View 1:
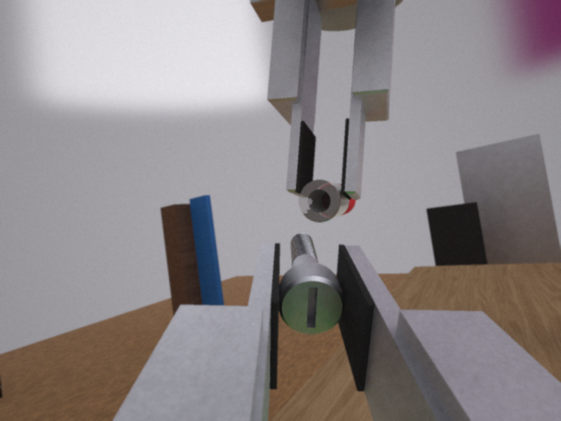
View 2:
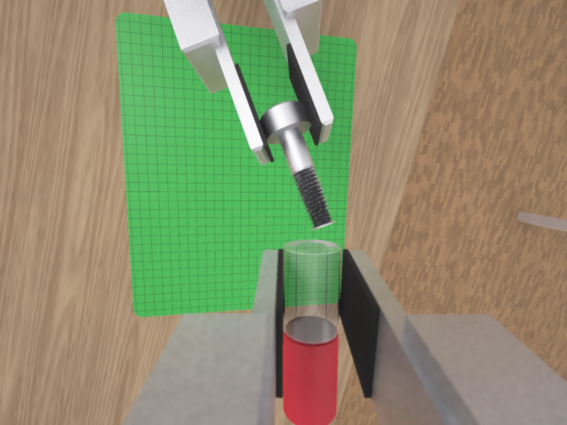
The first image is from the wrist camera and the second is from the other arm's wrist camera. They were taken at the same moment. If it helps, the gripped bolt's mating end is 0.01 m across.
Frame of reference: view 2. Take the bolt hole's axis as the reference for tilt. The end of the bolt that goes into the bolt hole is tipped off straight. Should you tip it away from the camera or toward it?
away
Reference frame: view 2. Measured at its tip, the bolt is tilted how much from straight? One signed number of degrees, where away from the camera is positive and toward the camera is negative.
-10°
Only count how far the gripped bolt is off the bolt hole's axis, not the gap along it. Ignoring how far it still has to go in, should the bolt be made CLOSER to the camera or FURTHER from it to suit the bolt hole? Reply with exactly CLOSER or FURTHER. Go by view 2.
CLOSER
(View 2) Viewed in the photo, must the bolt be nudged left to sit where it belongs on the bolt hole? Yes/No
Yes
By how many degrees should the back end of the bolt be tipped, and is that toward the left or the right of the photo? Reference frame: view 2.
21°, toward the right.
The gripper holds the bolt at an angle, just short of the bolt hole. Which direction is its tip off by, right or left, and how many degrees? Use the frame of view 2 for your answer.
Right, 21 degrees
